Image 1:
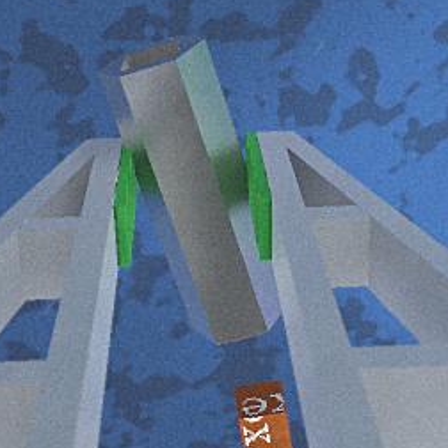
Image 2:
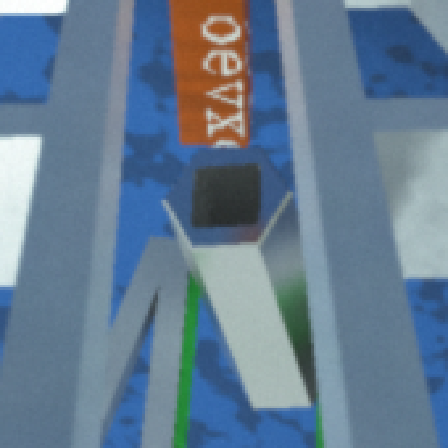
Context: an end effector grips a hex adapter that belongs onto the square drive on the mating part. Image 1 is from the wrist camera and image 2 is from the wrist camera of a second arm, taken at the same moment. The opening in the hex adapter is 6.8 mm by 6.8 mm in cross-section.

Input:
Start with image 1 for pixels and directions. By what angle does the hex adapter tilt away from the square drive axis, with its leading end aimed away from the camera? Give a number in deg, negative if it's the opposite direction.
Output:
-9

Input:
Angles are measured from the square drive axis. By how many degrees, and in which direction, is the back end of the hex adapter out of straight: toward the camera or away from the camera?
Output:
9°, away from the camera

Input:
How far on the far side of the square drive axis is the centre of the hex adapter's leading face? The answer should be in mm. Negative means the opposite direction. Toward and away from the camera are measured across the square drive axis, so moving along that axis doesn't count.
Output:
1.5

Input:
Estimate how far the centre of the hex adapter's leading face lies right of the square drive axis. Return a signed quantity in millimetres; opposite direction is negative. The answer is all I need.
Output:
-0.3

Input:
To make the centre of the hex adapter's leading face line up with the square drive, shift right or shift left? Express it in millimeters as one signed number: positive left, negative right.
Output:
-0.3

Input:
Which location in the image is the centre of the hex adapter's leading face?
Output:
[241, 317]

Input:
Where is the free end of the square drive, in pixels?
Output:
[259, 399]

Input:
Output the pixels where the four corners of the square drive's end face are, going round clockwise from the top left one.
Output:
[234, 386], [280, 379], [286, 412], [237, 419]

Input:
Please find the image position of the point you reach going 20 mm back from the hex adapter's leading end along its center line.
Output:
[193, 178]

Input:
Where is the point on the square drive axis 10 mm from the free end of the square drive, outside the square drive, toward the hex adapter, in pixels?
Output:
[248, 340]

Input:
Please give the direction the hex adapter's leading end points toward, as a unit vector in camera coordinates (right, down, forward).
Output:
[0.31, 0.88, 0.36]

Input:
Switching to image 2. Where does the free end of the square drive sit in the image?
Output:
[216, 118]

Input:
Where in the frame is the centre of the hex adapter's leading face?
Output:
[226, 195]

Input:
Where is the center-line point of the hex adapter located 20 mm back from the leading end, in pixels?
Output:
[260, 292]

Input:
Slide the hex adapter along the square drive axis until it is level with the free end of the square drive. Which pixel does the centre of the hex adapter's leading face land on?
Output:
[222, 106]

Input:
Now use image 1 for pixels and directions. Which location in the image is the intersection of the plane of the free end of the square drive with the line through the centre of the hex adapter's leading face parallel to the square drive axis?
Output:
[255, 392]
